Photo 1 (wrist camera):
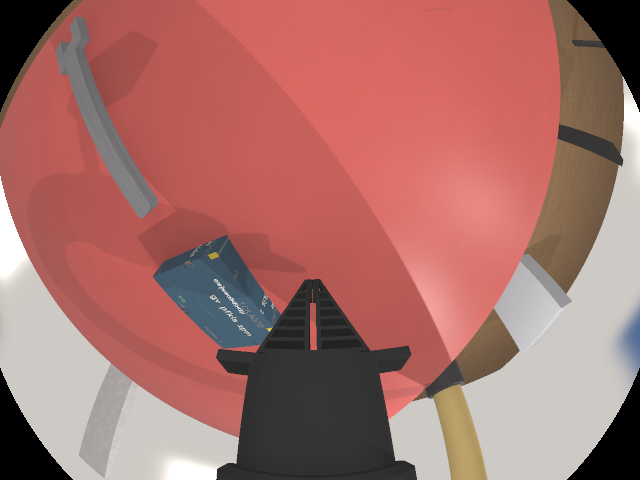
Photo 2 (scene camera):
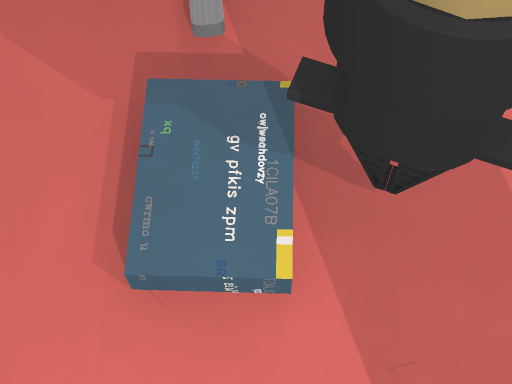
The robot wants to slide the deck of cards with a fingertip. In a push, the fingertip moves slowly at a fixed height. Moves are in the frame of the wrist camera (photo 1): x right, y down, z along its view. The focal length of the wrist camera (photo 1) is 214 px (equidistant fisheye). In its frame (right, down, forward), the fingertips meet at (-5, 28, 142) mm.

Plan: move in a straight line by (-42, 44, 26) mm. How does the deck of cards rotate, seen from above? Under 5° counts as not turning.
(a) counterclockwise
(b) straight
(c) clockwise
c

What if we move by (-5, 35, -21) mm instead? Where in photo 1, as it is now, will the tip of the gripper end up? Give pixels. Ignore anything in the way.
(303, 341)

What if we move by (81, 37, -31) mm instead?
(439, 342)

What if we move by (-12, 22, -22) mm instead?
(291, 323)
